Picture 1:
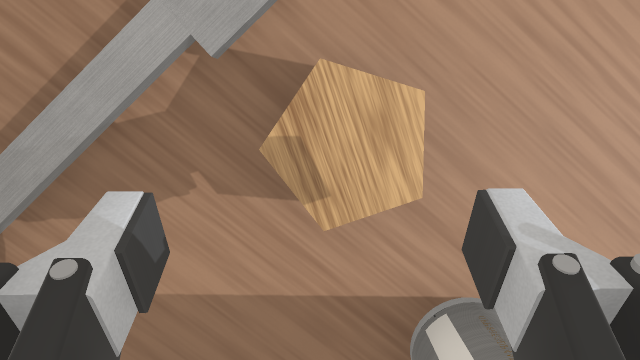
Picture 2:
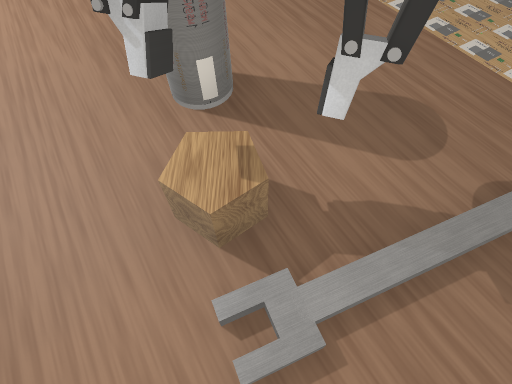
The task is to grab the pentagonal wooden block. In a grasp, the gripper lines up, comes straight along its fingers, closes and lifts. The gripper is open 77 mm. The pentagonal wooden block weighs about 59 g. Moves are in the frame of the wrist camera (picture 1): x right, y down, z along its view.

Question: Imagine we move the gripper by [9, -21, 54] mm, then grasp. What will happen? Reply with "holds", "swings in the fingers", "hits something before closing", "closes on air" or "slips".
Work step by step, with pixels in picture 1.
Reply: Open fingertips: [238, 152] and [442, 150]
Their height above the table: 28 mm
Way in: clear.
The fingers overlap it by 20 mm from their tips.
Width at the pads: 56 mm
Once gripped, the pads press on it head-on.
Weight: about 59 g
Center of mass: [345, 141]
The pads can hold that.
Answer: holds
